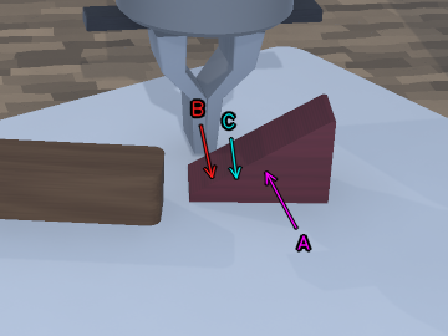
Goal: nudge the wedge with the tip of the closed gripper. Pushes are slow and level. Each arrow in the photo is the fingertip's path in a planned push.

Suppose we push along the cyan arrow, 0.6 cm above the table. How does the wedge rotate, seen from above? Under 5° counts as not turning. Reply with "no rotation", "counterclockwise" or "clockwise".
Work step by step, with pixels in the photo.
The push goes from (231, 138) to (236, 177).
In the photo, it goes mostly down.
The center of mass is at (277, 160). Projected to the push's height, it's at (276, 173).
The push's line passes left of the center of mass.
Pushing down, left of the center of mass, turns it counterclockwise.
Answer: counterclockwise
